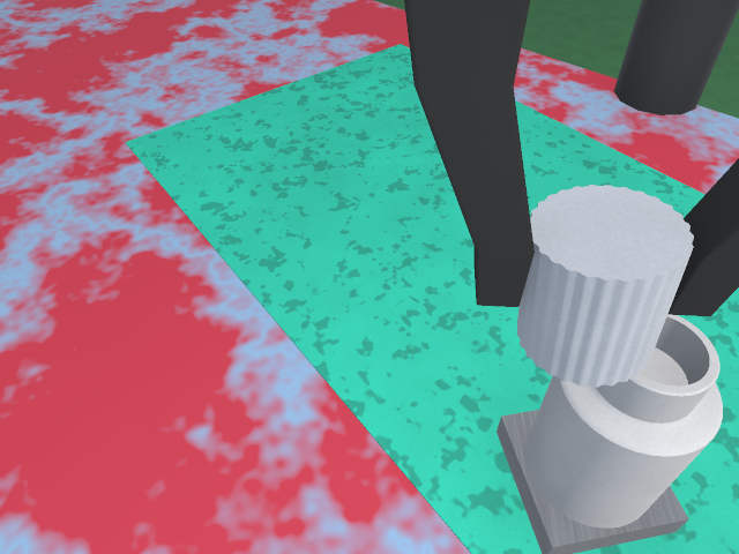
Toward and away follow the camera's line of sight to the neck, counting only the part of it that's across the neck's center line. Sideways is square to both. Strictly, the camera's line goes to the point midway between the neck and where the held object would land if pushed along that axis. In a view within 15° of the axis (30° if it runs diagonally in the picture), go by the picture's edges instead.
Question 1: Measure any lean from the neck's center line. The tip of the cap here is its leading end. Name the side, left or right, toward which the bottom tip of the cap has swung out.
right
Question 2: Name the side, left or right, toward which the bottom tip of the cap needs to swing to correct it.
left
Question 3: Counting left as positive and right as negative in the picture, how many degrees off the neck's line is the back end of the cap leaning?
6°
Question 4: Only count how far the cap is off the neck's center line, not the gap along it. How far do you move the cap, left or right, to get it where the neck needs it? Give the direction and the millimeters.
15.8 mm right
